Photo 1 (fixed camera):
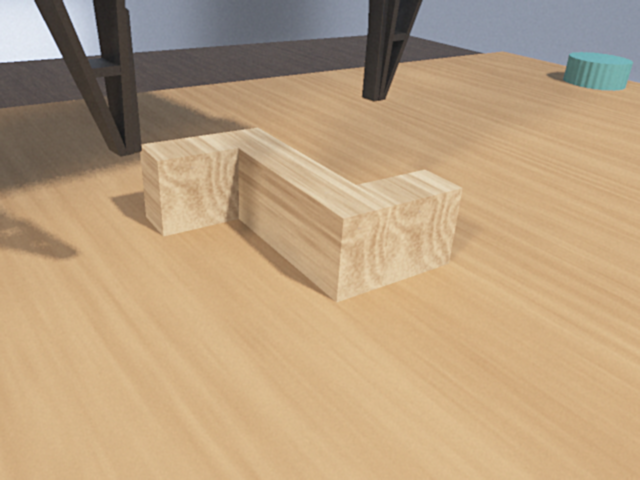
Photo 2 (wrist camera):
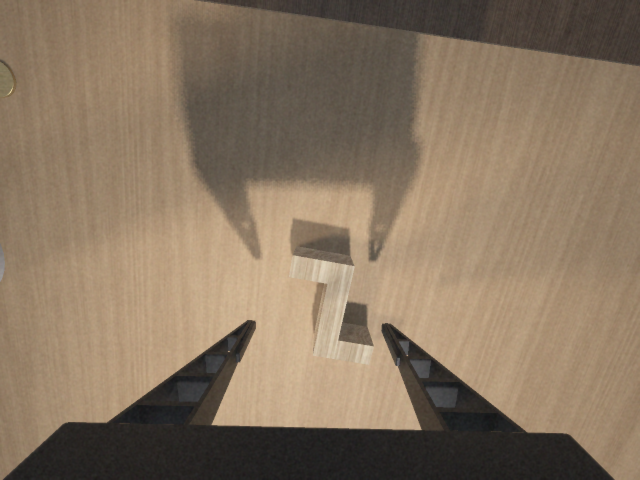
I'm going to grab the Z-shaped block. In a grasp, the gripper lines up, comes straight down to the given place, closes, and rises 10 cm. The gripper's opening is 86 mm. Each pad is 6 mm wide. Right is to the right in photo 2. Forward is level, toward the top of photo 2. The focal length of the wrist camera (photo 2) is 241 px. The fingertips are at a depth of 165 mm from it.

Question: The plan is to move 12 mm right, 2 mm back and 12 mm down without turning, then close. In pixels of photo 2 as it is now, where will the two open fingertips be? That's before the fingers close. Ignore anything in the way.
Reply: (277, 317) and (394, 320)

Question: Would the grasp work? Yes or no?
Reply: No

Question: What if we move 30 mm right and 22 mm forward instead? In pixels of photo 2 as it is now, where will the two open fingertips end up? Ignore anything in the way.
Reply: (299, 295) and (429, 297)

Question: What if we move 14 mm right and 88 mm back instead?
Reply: (280, 428) and (393, 430)

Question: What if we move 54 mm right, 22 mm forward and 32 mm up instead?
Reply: (339, 321) and (499, 324)

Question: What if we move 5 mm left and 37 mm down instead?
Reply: (262, 299) and (364, 301)

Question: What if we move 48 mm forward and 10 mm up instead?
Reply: (247, 261) and (389, 264)

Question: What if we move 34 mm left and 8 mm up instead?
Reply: (201, 330) and (332, 333)
